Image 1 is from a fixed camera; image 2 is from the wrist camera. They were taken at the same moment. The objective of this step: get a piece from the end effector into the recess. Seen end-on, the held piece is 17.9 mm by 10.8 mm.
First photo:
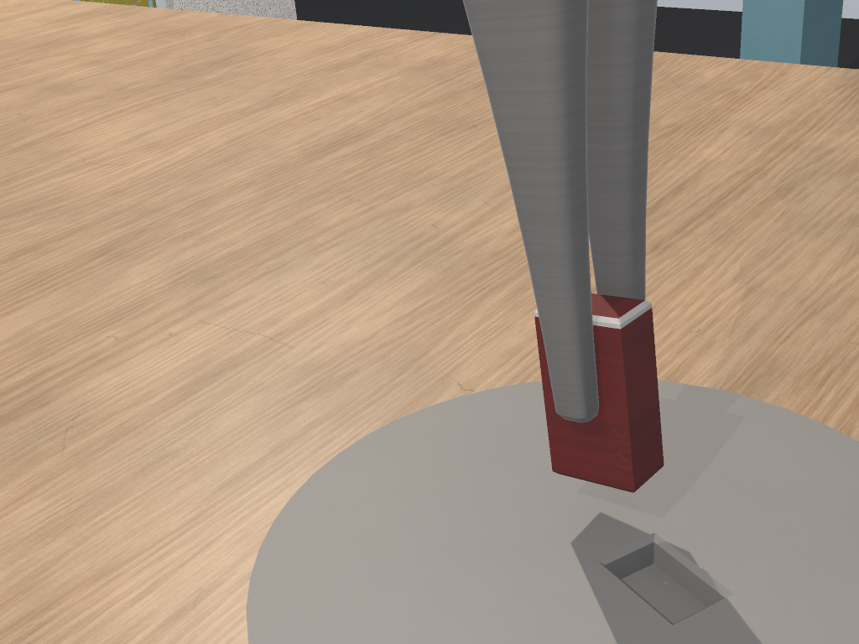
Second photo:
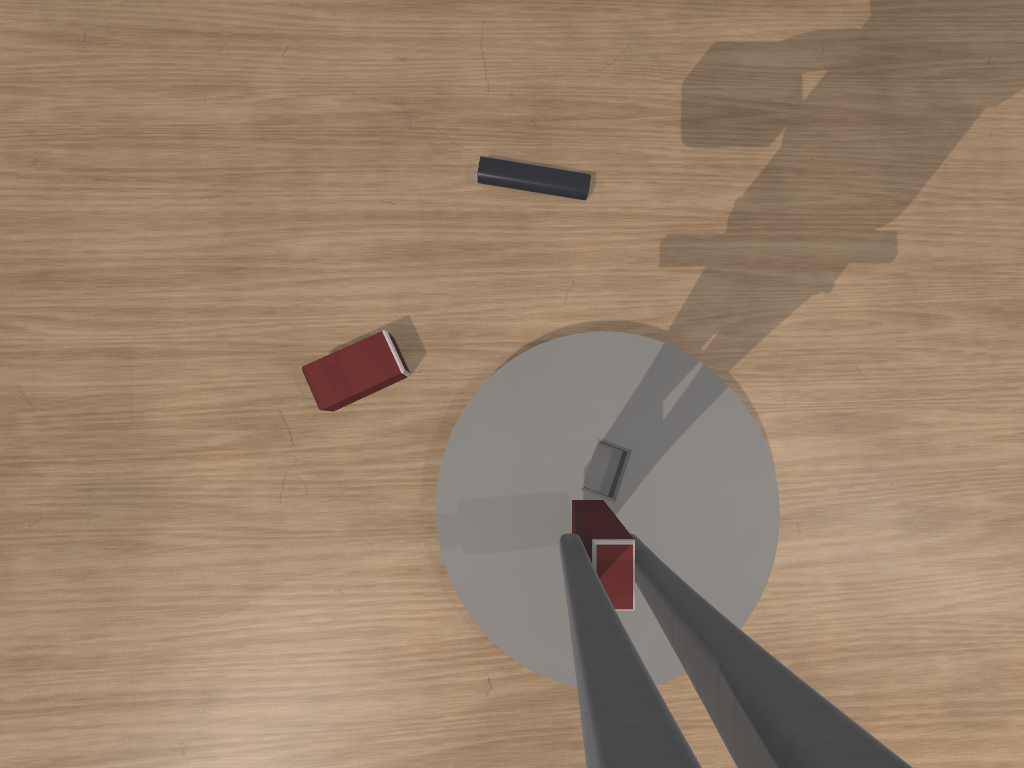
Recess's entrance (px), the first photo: (663, 576)
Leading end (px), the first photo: (608, 472)
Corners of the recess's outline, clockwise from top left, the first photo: (604, 560), (654, 537), (724, 592), (673, 619)
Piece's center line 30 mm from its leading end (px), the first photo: (593, 324)
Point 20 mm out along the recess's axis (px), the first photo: (665, 483)
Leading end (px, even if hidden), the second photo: (587, 524)
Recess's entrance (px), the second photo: (606, 469)
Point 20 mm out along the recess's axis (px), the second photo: (625, 476)
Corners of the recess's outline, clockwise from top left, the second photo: (600, 441), (628, 451), (613, 499), (584, 488)
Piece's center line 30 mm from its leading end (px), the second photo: (610, 568)
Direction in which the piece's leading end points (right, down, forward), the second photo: [0.00, 0.00, 1.00]
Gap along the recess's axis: 9.6 mm
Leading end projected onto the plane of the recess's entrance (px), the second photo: (580, 518)
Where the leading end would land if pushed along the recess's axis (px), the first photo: (608, 513)
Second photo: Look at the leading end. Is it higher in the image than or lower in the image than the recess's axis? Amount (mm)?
Lower, 17.5 mm
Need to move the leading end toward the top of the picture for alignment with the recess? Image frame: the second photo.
Yes
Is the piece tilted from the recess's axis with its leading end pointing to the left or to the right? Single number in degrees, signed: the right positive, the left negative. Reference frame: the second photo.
+3
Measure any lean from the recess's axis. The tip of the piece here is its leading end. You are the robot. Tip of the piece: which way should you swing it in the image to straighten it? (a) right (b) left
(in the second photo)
b
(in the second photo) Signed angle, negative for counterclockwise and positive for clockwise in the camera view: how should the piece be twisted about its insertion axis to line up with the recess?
21°
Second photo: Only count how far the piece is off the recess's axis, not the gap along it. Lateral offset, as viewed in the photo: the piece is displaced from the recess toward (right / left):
Left
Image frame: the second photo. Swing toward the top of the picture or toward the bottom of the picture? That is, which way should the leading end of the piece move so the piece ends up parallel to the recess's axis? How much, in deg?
Down, 7°
